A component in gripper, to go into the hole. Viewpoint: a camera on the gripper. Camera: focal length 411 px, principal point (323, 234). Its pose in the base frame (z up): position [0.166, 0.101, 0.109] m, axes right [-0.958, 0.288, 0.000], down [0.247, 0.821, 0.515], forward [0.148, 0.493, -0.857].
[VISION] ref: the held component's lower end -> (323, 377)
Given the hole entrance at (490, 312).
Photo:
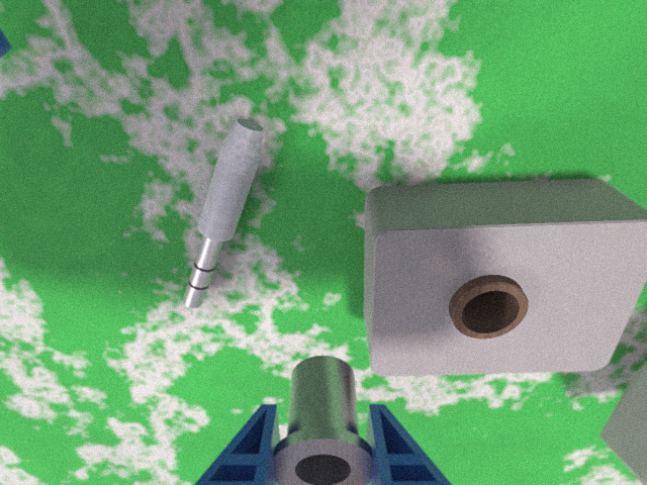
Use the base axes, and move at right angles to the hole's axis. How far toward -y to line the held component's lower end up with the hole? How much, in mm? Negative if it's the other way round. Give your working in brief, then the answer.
Move to the right ≈ 41.3 mm, along [-1.00, 0.00, 0.00]
Move away from the viewer ≈ 13.7 mm, along [0.00, 1.00, 0.00]
y: 41.3 × 0.0 + 13.7 × 1.0 = 13.7 mm
Answer: -13.7
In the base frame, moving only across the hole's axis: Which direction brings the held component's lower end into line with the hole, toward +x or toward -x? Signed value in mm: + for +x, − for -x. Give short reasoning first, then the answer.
Move to the right ≈ 41.3 mm, along [-1.00, 0.00, 0.00]
Move away from the viewer ≈ 13.7 mm, along [0.00, 1.00, 0.00]
x: 41.3 × -1.0 + 13.7 × 0.0 = -41.3 mm
Answer: -41.3
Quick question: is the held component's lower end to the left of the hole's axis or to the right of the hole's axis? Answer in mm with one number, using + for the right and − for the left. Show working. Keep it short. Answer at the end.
Leading end at (323, 377), hole at (490, 312)
Gap along the axis ≈ 21.7 mm
Pushed straight in, it lands at (323, 309)
Its miss has a component of 161.2 px to the left
Scale that way ≈ 3.91 px/mm
Offset = 161.2 / 3.91 = 41.2 mm
Answer: -41.2
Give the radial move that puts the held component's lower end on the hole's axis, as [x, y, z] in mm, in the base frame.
[-41.3, 13.6, 0.0]
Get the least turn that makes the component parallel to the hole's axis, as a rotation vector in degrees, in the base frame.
[0, 0, 0]
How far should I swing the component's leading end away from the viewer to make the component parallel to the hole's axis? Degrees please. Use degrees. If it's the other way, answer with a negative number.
0
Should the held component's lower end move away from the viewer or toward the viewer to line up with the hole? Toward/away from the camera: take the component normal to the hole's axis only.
Away
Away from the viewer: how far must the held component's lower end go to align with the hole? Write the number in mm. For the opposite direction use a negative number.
13.7
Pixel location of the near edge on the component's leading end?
(313, 356)
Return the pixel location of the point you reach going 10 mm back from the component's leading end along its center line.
(323, 419)
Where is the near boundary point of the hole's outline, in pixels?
(487, 291)
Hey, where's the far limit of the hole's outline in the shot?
(492, 332)
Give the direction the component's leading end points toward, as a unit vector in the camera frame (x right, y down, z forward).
[0.00, -0.52, 0.86]
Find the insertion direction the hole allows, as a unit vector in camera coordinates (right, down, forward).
[0.00, -0.52, 0.86]
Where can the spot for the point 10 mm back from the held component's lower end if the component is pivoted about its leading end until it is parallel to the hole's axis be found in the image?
(323, 419)
